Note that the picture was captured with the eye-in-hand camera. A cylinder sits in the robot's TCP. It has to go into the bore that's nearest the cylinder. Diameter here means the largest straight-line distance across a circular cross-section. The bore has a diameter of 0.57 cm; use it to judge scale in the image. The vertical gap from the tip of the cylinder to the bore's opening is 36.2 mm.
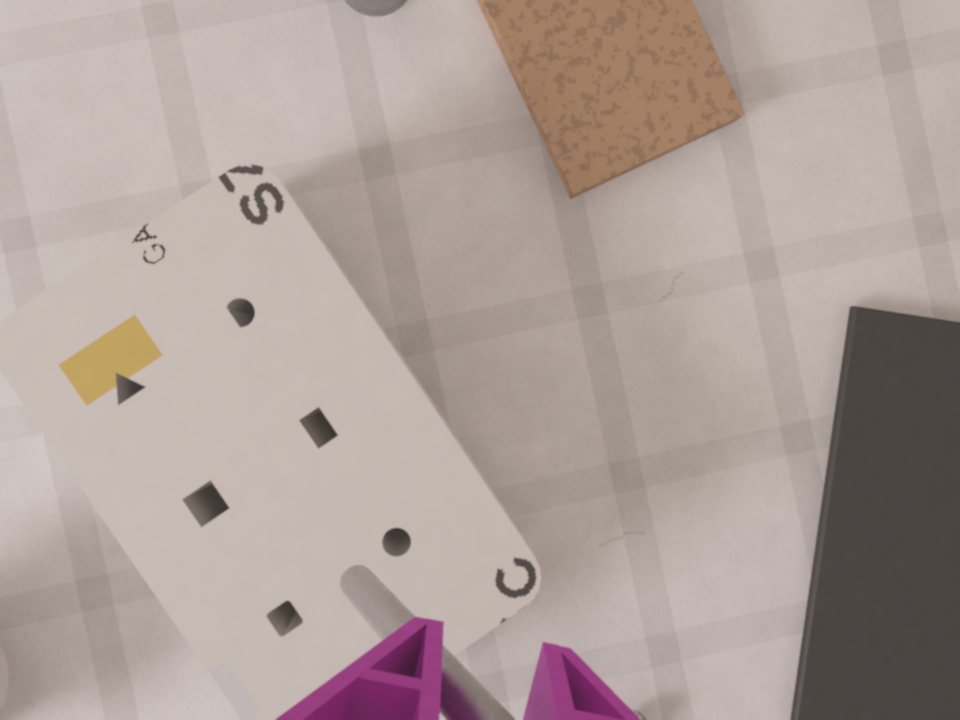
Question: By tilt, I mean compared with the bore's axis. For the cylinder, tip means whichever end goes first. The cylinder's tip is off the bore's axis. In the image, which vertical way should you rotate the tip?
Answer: Down
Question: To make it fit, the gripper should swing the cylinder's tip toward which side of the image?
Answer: Right
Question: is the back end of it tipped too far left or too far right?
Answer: right
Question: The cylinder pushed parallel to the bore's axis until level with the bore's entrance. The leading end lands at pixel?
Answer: [371, 540]
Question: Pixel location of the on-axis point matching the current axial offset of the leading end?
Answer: [388, 583]
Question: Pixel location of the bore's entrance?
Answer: [396, 542]
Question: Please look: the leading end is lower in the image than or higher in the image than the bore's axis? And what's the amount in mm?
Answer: 0 mm
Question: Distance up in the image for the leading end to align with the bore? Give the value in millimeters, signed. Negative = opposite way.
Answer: 0
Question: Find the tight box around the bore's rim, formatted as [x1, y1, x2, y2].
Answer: [382, 527, 411, 556]
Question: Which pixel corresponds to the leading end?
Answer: [356, 581]
